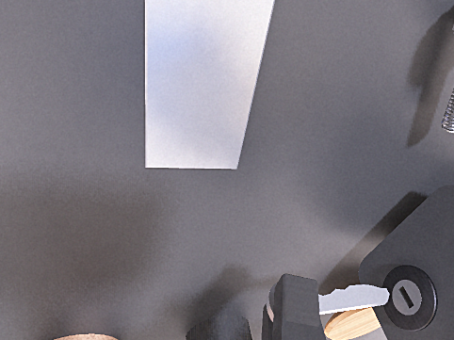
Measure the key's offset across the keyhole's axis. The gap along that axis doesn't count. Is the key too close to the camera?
Yes.
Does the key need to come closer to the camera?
No.
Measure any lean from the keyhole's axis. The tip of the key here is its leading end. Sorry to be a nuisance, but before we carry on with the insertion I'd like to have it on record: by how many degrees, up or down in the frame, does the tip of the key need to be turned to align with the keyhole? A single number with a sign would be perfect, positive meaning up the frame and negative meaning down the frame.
-7°
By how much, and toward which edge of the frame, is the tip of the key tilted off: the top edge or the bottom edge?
7° toward the top edge
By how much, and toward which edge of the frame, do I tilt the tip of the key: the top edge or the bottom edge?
7° toward the bottom edge
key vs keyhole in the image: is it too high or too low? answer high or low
high
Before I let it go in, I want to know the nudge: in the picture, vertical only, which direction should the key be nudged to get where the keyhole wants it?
Down
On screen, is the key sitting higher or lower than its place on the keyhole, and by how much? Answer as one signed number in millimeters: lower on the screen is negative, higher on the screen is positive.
+1.6 mm
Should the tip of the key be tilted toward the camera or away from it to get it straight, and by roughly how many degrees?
Away from the camera, 10°
